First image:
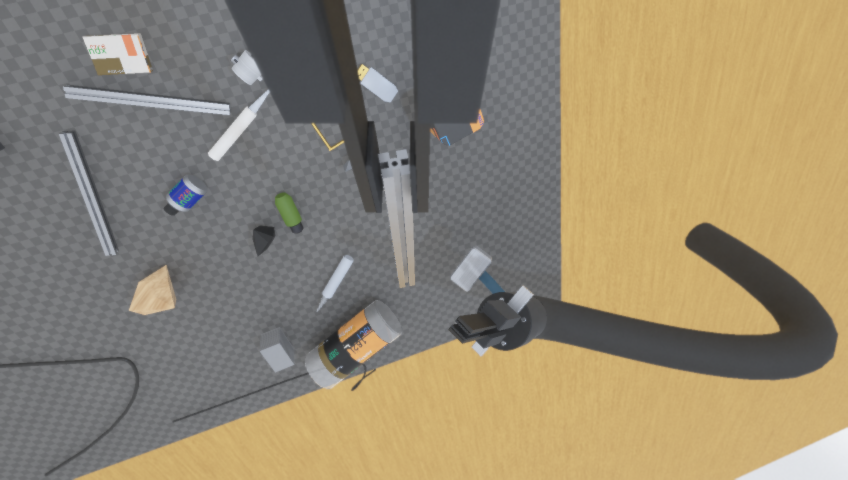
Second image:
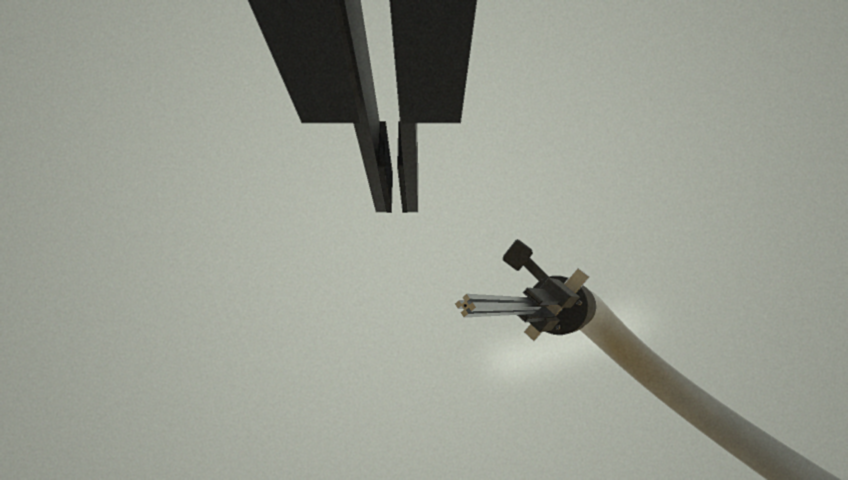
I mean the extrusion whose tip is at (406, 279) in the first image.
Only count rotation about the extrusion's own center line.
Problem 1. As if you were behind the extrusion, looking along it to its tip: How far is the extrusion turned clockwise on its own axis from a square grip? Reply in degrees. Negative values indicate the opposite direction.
-12

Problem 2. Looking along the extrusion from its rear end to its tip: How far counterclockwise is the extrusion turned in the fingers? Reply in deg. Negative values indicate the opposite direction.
+12
